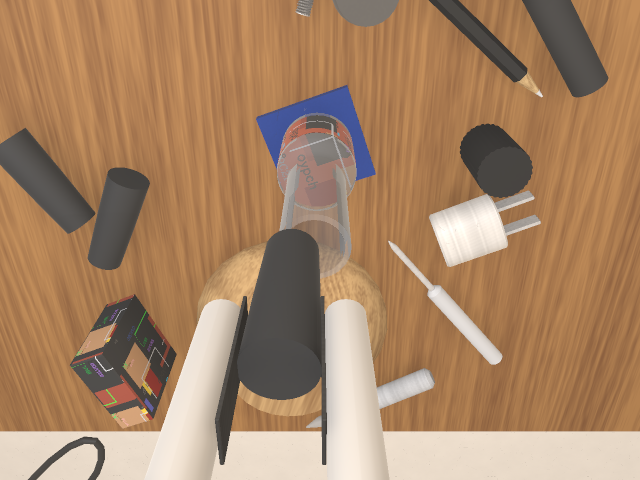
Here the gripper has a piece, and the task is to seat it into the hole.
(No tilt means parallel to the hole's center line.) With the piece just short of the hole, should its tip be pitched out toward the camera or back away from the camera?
Back away from the camera
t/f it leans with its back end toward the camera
false
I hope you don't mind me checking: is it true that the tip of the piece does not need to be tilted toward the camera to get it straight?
Yes
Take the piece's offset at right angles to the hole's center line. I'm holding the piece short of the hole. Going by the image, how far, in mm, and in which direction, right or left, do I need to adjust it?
6.1 mm, right
